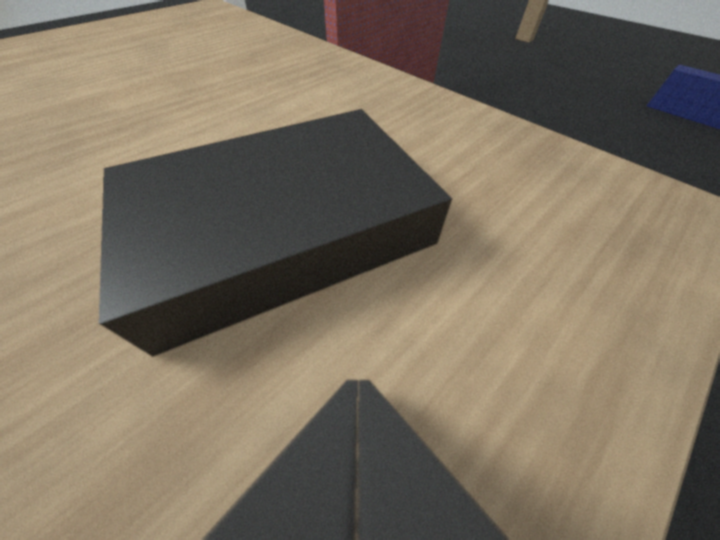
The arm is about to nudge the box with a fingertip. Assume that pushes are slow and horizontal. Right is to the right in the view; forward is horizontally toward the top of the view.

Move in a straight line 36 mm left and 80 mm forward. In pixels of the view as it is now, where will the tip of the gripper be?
(289, 233)

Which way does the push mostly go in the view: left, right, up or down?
up

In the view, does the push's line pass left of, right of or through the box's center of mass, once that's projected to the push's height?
Through it

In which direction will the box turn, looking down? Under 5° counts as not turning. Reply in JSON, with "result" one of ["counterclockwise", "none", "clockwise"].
{"result": "none"}
